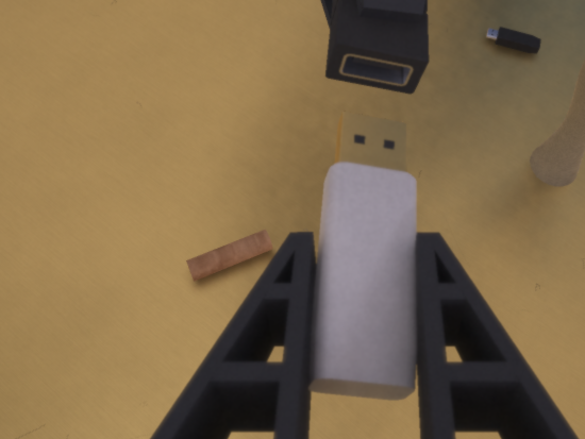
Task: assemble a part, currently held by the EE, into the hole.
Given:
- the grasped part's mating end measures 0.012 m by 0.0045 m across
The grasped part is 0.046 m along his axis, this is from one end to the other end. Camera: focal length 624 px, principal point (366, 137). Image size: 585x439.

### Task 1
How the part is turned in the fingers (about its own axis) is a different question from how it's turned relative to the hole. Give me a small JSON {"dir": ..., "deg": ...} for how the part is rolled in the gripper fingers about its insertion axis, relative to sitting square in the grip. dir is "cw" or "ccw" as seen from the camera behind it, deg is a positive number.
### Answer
{"dir": "cw", "deg": 13.9}
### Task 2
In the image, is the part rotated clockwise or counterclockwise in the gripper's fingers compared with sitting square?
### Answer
clockwise
